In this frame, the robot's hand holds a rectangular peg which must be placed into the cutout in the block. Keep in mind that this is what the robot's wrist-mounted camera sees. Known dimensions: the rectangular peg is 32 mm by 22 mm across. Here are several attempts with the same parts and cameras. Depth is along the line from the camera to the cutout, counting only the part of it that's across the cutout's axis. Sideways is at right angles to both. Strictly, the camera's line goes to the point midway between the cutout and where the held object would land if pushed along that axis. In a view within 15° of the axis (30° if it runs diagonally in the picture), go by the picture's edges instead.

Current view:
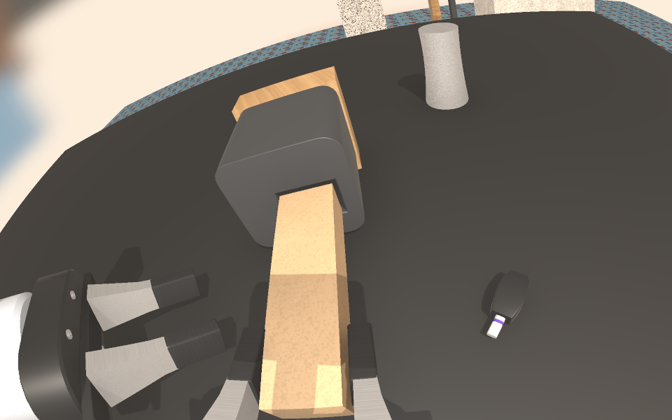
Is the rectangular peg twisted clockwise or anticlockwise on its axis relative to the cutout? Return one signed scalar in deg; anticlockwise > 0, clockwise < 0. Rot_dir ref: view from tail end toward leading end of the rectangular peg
0

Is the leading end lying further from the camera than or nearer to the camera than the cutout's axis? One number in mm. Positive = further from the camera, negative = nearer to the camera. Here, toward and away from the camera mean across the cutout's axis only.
0

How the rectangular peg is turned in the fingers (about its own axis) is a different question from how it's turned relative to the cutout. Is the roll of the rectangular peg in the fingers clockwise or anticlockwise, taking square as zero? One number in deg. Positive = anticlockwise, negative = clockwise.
+11

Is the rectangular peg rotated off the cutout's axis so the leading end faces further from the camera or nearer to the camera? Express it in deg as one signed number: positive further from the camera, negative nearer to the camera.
0

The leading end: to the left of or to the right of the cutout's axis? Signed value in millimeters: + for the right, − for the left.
0

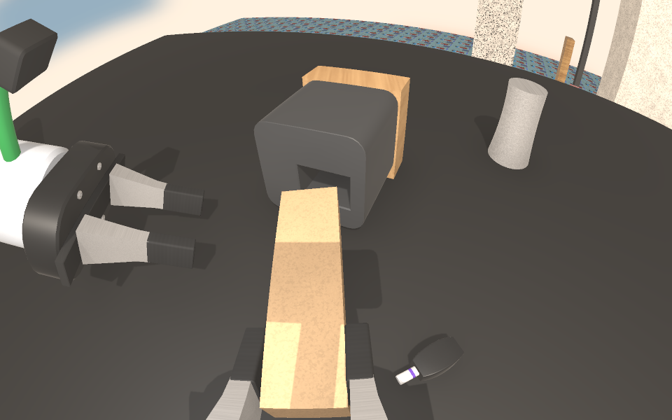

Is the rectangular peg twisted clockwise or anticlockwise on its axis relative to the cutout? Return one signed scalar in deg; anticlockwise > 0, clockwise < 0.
+3

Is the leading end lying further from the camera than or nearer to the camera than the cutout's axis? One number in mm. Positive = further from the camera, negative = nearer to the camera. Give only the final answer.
-4

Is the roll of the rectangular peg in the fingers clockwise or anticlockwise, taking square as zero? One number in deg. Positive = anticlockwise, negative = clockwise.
0

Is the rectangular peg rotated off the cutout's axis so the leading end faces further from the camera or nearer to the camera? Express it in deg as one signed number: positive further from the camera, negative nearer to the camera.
+14

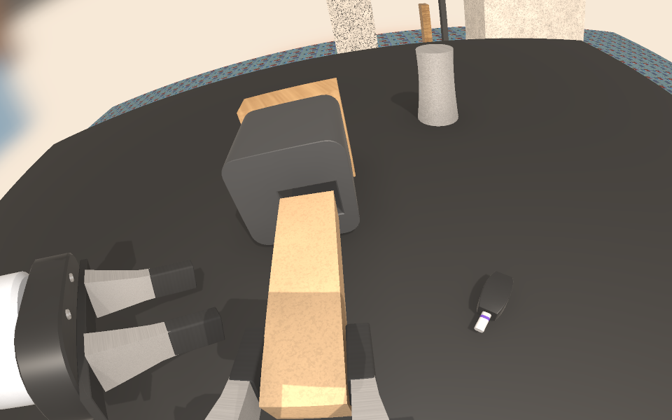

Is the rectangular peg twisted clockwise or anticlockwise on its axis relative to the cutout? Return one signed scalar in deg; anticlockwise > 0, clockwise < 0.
-2

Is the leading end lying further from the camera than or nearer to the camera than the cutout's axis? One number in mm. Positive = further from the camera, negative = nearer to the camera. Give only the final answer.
-3

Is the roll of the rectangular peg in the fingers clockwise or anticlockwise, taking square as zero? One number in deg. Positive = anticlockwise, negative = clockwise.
+4

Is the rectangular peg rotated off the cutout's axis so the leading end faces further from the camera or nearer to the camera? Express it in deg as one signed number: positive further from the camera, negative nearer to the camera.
0

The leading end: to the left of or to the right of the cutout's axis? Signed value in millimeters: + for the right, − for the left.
-1

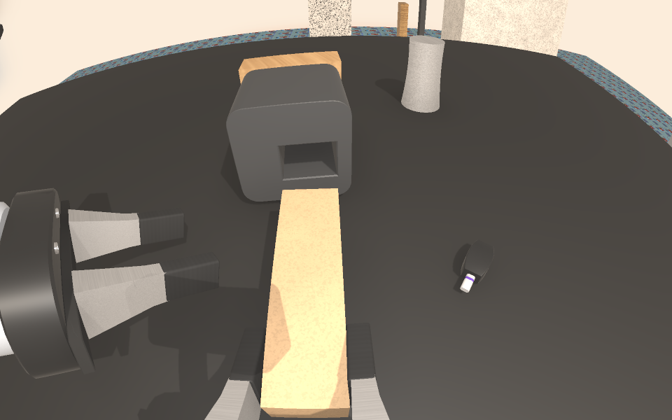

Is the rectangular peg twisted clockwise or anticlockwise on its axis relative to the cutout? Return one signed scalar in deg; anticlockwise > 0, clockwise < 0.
-1

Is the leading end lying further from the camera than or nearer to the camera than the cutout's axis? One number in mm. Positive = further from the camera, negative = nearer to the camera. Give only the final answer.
+9

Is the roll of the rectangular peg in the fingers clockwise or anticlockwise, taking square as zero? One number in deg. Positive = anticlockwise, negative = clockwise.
-4

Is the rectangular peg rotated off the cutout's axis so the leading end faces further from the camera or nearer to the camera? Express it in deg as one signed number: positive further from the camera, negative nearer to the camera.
0

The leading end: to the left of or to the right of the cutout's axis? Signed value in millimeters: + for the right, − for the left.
0

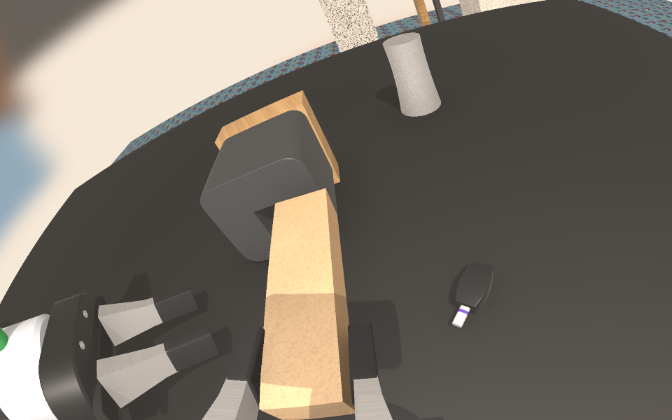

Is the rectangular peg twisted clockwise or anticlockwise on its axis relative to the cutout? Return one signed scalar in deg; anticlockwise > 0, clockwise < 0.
-4

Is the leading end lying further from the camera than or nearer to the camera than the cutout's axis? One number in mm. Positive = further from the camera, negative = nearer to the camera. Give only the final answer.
-17

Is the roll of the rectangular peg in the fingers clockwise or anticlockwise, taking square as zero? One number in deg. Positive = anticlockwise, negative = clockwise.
+13

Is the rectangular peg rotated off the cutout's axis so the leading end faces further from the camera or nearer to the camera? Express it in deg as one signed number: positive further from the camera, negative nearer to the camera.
0

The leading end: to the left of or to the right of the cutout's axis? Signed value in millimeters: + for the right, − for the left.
+12

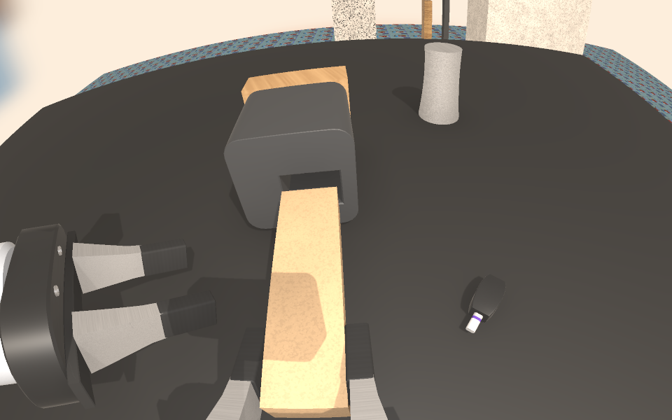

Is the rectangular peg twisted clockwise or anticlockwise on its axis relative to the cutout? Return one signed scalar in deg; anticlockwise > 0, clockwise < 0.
0

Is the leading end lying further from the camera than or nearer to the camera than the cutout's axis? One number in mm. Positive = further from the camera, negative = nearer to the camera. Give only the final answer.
0

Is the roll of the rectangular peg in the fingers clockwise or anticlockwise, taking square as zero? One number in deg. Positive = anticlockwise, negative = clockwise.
0

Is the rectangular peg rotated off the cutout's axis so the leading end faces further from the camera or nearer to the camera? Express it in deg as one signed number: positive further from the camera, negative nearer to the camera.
0

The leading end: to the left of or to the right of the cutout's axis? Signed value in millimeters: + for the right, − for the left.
0

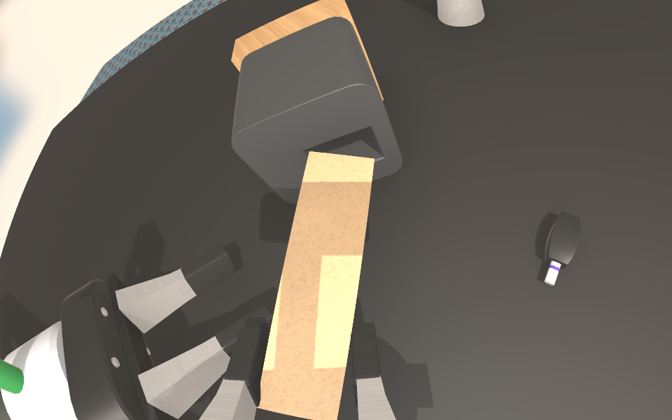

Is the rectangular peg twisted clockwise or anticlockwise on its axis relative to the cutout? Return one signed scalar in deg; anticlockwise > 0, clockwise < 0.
-19

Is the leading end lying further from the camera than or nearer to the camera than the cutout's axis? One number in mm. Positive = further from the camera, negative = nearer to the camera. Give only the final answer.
-1

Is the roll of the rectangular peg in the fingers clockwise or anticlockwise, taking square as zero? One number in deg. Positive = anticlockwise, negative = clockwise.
-2

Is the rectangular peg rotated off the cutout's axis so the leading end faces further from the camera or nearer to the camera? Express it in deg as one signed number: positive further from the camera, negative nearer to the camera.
-5

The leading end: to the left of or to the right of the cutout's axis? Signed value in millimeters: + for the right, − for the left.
-3

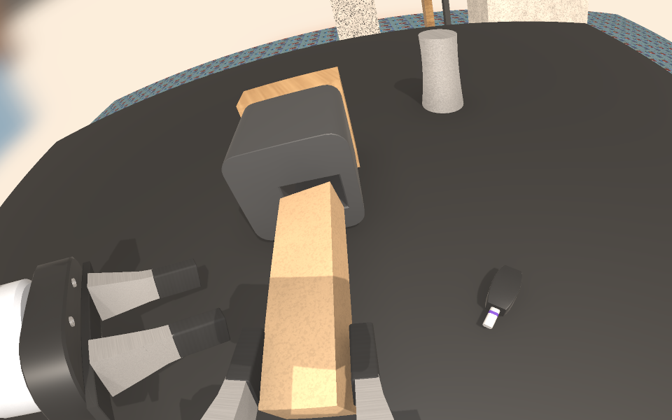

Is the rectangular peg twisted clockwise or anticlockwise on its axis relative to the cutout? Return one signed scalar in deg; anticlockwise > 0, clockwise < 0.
+10

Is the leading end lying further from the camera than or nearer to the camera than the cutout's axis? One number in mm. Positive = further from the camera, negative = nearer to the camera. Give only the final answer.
-2

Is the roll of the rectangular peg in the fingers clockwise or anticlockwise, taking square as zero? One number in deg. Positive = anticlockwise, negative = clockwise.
+17

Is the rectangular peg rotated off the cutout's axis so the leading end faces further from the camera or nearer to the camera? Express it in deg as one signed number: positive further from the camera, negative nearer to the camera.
0

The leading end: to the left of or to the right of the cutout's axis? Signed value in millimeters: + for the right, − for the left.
-1
